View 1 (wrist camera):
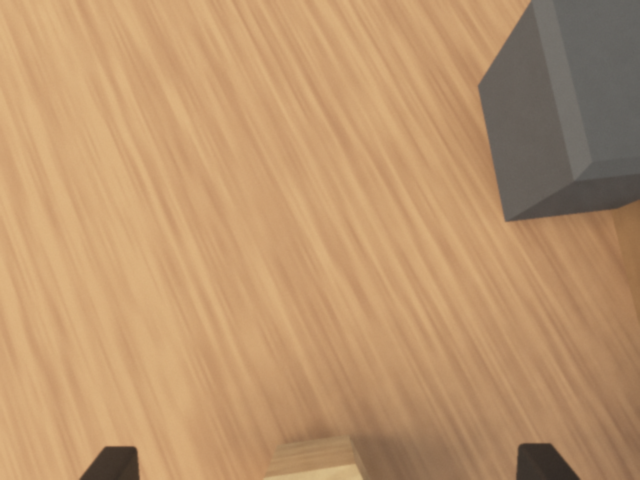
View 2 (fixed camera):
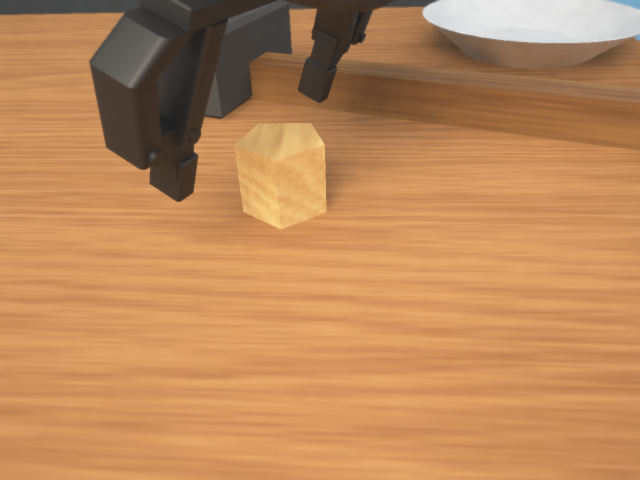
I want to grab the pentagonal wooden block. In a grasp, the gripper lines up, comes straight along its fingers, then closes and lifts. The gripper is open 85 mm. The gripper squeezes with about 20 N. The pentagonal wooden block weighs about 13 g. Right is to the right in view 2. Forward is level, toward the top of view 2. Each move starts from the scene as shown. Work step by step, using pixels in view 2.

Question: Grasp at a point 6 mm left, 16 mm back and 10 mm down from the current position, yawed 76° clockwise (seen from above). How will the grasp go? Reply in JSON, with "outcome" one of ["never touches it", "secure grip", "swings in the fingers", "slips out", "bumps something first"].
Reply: Open fingertips: (135, 165) and (344, 189)
Their height above the table: 18 mm
Way in: clear.
The fingers overlap it by 13 mm from their tips.
They meet a corner or a slope.
That's too steep for friction to hold.
Answer: {"outcome": "slips out"}

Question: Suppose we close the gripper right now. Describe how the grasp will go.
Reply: Open fingertips: (179, 182) and (307, 97)
Their height above the table: 28 mm
Way in: clear.
The fingers overlap it by 3 mm from their tips.
Width at the pads: 24 mm
Once gripped, the pads press on it about 20° from head-on.
Weight: about 13 g
Center of mass: (283, 173)
The pads can hold that.
Answer: It's held firmly, and lifts cleanly.

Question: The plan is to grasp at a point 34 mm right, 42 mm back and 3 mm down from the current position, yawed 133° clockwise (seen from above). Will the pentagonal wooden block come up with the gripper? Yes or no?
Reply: Open fingertips: (307, 140) and (402, 271)
Their height above the table: 25 mm
Way in: a finger hits the pentagonal wooden block at (283, 127).
Answer: No
